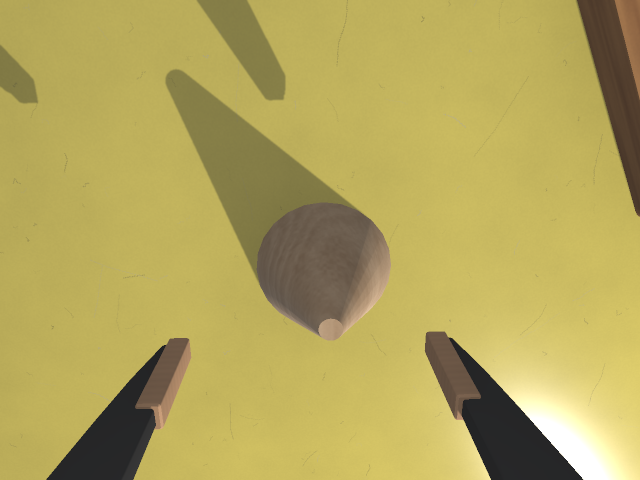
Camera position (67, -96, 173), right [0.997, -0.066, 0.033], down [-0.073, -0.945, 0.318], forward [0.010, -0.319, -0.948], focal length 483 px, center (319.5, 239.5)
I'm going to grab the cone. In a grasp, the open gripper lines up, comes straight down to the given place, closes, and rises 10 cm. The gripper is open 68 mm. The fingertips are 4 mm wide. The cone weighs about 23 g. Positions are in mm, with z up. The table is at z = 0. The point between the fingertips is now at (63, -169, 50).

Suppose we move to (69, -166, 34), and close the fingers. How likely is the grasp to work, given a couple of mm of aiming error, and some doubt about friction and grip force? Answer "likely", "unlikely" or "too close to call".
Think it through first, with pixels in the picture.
Open fingertips: (218, 310) and (430, 305)
Their height above the table: 34 mm
Way in: clear.
The fingers overlap it by 15 mm from their tips.
Width at the pads: 20 mm
Once gripped, the pads press on it about 25° from head-on.
Weight: about 23 g
Center of mass: (325, 282), 1 mm horizontally from the middle of where it's gripped
The pads can hold that.
Answer: likely

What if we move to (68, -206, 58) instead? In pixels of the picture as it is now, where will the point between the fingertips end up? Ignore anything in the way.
(333, 465)

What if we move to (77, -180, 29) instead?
(351, 336)

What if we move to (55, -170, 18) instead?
(283, 300)

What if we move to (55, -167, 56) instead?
(279, 351)
